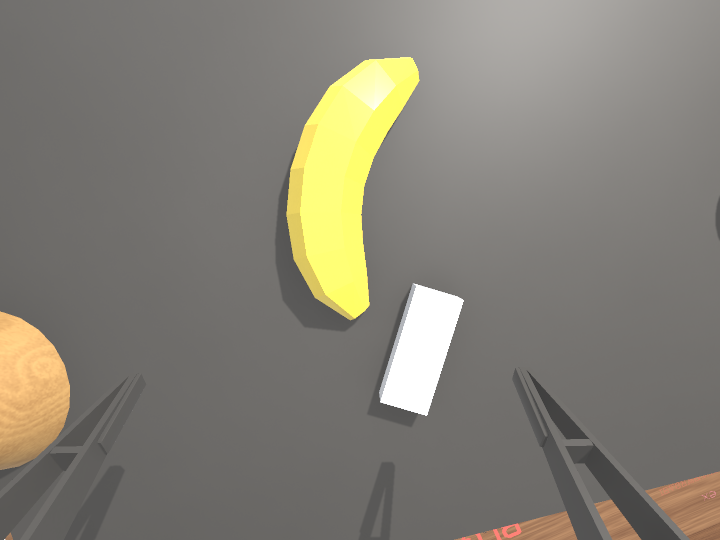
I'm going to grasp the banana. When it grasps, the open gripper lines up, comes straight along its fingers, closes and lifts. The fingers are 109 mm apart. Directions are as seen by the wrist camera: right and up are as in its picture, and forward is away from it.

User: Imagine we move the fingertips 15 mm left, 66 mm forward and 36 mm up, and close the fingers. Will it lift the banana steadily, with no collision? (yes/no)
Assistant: yes

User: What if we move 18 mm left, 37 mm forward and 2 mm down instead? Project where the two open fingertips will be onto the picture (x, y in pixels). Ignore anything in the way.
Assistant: (149, 359) and (430, 355)

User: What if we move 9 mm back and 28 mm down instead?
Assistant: (126, 490) and (526, 484)

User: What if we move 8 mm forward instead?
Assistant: (158, 371) and (503, 366)

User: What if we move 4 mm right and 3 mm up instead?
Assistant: (158, 367) and (527, 361)
